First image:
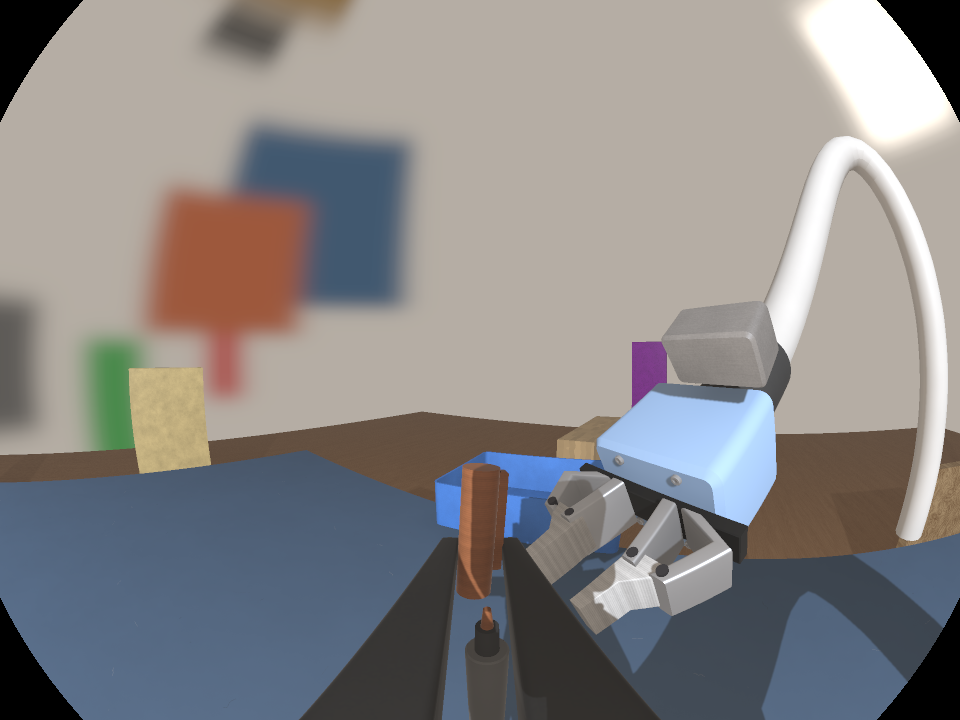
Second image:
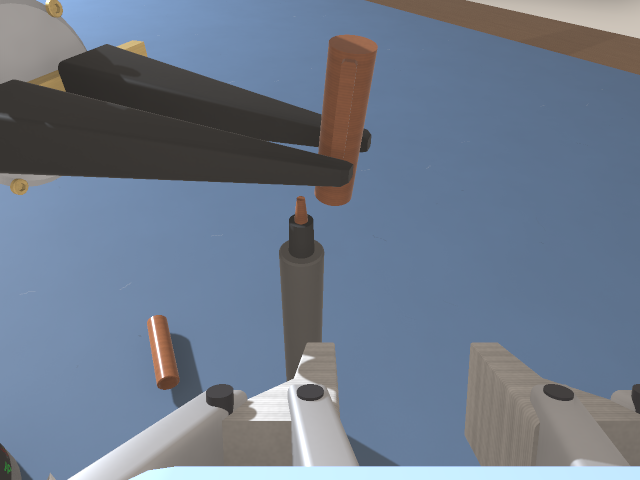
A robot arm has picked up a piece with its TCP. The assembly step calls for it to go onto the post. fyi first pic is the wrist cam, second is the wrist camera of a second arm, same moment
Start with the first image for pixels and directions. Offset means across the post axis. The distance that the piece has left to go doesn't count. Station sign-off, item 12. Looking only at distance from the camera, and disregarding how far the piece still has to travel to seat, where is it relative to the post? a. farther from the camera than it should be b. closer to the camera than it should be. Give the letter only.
a

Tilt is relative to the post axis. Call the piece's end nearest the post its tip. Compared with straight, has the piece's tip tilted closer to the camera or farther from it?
Closer to the camera.

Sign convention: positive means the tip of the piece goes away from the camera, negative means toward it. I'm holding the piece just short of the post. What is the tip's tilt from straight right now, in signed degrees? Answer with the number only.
-6

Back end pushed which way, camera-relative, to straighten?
Toward the camera.

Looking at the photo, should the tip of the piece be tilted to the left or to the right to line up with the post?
To the right.

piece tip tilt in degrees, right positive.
-4

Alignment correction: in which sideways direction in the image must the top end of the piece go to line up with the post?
Left

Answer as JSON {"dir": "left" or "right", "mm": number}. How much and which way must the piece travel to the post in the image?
{"dir": "right", "mm": 3.8}

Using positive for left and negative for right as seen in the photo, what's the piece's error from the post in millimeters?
+3.8 mm
